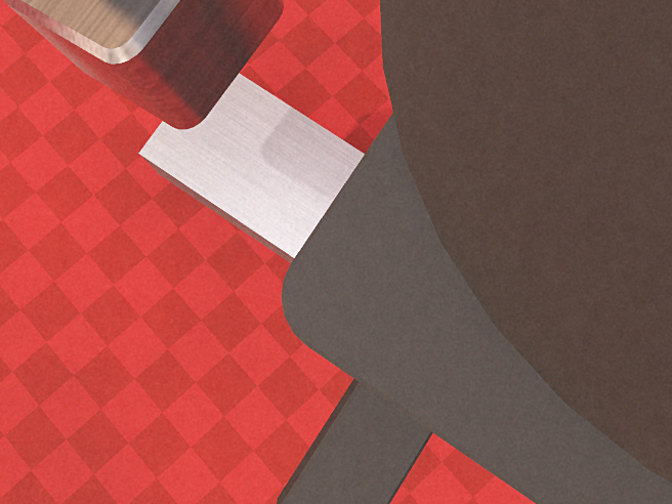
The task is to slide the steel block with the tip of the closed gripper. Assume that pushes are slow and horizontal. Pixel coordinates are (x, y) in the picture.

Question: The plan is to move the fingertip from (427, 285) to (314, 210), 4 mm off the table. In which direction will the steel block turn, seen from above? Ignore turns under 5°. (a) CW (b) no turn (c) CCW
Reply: b
